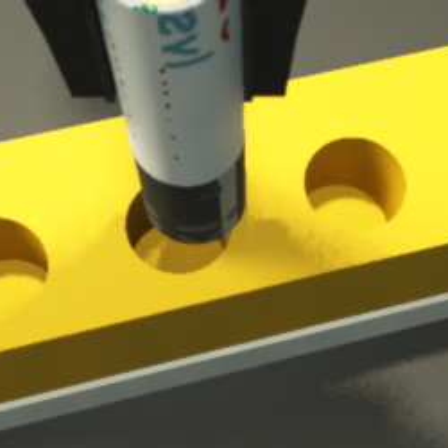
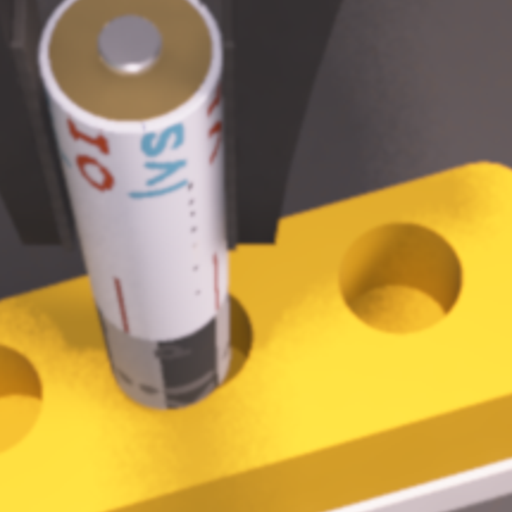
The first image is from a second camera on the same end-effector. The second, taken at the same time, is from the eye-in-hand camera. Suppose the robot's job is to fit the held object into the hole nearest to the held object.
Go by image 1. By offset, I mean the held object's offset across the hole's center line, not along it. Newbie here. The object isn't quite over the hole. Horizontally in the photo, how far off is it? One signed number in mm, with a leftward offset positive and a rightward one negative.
-3.1 mm
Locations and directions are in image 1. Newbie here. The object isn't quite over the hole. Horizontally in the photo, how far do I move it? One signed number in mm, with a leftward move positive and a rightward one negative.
+3.1 mm
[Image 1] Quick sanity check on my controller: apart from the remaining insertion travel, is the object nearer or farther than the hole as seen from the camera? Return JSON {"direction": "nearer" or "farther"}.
{"direction": "farther"}
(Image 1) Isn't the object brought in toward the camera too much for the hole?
No
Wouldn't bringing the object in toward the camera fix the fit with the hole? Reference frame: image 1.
Yes
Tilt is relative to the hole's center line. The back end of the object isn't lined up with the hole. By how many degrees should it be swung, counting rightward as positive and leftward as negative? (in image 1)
+3.8°
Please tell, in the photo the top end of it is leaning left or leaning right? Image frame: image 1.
left
